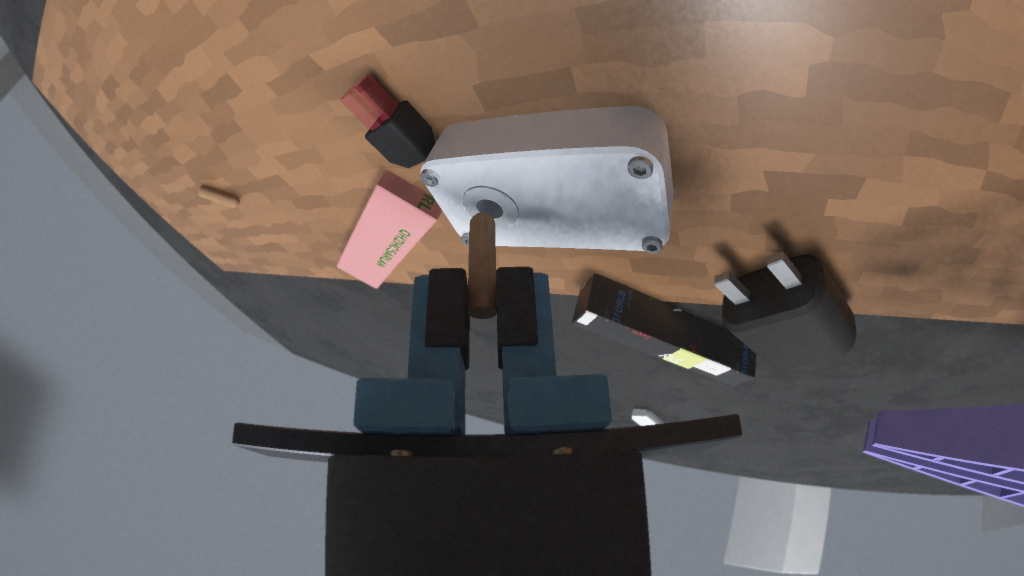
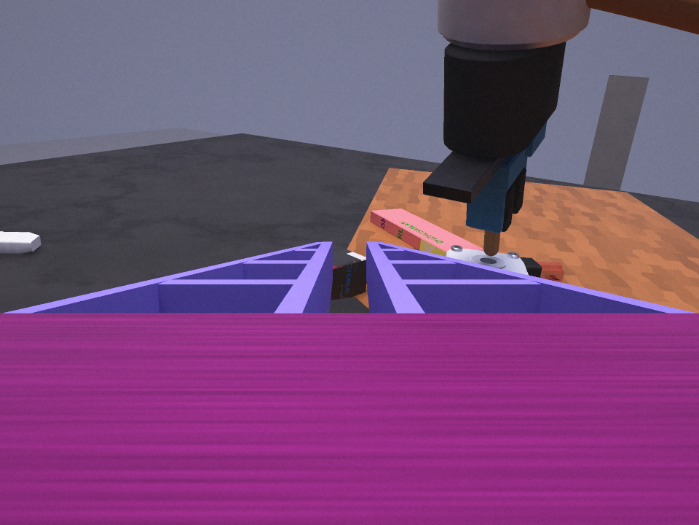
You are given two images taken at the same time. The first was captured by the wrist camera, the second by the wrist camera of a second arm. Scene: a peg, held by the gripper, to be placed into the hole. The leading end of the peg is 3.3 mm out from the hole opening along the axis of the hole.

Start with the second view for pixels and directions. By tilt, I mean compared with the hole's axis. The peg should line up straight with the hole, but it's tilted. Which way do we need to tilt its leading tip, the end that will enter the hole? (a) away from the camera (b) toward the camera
b

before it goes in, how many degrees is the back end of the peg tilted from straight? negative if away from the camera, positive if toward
+18.1°

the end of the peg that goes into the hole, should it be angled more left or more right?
left

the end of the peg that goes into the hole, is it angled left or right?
right

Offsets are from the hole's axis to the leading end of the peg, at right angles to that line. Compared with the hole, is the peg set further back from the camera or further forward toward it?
Further back

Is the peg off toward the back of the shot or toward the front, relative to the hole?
Toward the back
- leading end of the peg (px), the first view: [482, 215]
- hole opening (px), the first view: [489, 209]
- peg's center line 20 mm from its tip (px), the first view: [482, 270]
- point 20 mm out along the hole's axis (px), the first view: [468, 260]
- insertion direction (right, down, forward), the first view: [0.29, -0.84, 0.46]
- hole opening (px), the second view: [488, 260]
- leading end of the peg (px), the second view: [490, 254]
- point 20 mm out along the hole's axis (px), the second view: [494, 225]
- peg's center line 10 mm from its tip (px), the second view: [491, 239]
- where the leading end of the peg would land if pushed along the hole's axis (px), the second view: [489, 260]
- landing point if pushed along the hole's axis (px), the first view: [485, 207]

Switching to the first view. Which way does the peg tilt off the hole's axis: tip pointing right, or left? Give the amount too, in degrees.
17.9 degrees left
